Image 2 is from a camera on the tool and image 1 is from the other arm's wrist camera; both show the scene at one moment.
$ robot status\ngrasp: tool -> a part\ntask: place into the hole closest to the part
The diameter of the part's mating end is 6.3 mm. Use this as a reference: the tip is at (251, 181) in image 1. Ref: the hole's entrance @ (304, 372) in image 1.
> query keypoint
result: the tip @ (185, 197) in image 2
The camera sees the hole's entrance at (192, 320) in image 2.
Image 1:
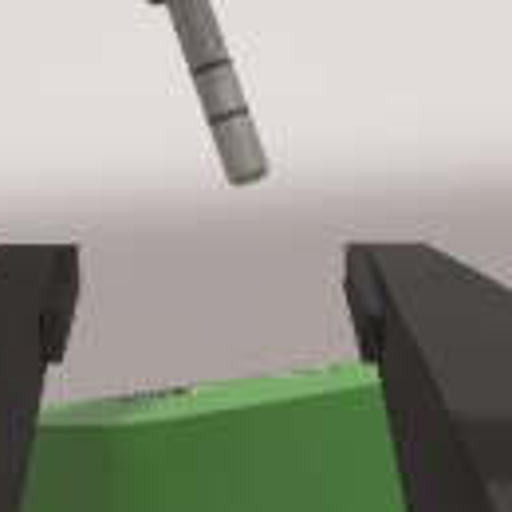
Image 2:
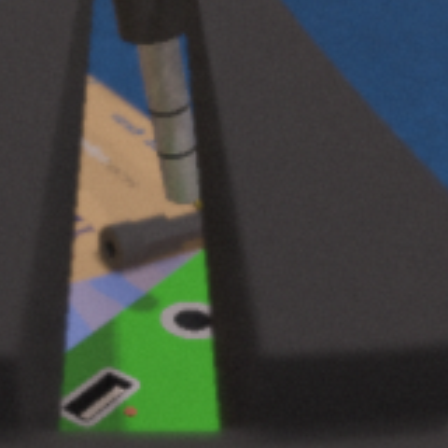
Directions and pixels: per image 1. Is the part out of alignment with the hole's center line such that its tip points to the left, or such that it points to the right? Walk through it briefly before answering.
Tip at (251, 181)
20 mm back along its center line: (205, 51)
If it were straight, that would be at (236, 42)
The difference has a component of 31.8 px to the left
At about 6.98 px/mm, that's 31.8 / 6.98 = 4.6 mm
Its back end leans asin(4.6 / 20) = 13° that way, so its tip points to the right
So: right

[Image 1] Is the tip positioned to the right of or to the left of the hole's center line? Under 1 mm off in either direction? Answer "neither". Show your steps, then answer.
Tip at (251, 181), hole at (304, 372)
Gap along the axis ≈ 27.7 mm
Pushed straight in, it lands at (272, 377)
Its miss has a component of 32.0 px to the left
Scale that way ≈ 7.07 px/mm
Offset = 32.0 / 7.07 = 4.5 mm
So: left

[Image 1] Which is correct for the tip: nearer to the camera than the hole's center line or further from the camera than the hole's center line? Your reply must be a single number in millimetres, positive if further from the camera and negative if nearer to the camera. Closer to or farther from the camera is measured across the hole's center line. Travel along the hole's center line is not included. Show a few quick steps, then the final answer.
Image 1: tip at (251, 181), hole at (304, 372)
Image 2: tip at (185, 197), hole at (192, 320)
Let g be the gap along the axis, d the offset away from image 1's camera, and s the offset to the right in image 1
s ≈ -4.5 mm
In image 1 it looks 27.5 mm out along the axis: 1.0 g + 0.05 d = 27.5
In image 2 it looks 19.7 mm out along the axis: 0.8 g + 0.57 d + 0.18 s = 19.7
Solving: g = 27.6 mm, d = -2.8 mm
So: -2.8

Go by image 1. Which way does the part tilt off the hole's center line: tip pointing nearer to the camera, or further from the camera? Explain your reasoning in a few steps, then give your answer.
If it were straight, the part would be seen about 96° from end-on
It's seen about 99° from end-on
Its back end leans 99 - 96 = 3° further from the camera, so its tip points nearer to the camera
So: nearer
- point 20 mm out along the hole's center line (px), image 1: (289, 233)
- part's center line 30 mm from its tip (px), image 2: (155, 29)
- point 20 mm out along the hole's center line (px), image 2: (203, 226)
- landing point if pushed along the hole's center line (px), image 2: (171, 332)
